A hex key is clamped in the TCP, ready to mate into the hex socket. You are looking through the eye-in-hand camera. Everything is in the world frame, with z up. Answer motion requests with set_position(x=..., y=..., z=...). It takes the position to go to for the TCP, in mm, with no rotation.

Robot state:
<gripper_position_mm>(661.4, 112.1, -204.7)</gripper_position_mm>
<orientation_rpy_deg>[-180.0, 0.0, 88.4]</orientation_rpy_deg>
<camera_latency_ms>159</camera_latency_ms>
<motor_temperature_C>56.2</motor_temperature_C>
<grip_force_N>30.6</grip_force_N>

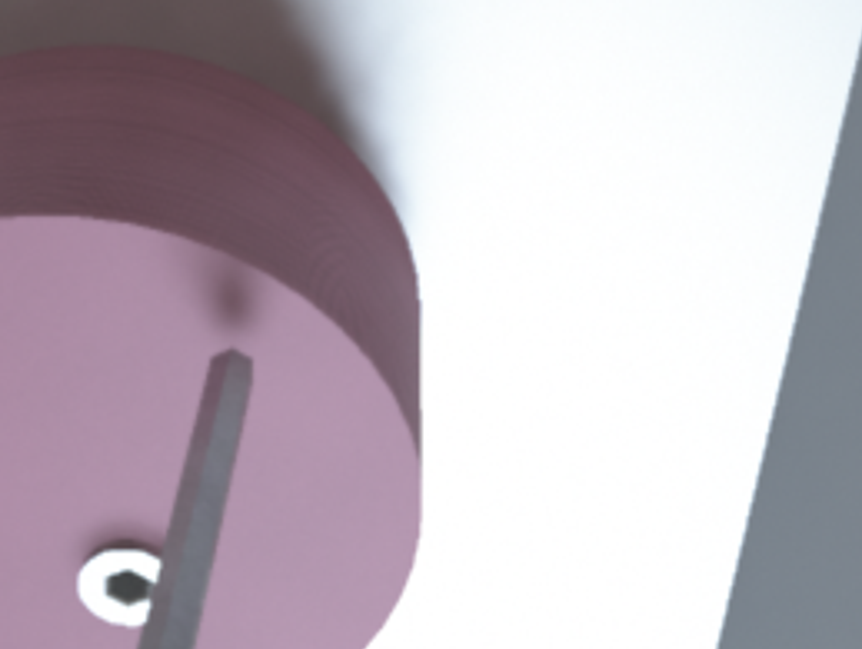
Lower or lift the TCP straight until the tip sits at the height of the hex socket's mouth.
set_position(x=661.4, y=112.1, z=-206.2)
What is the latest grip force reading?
30.6 N
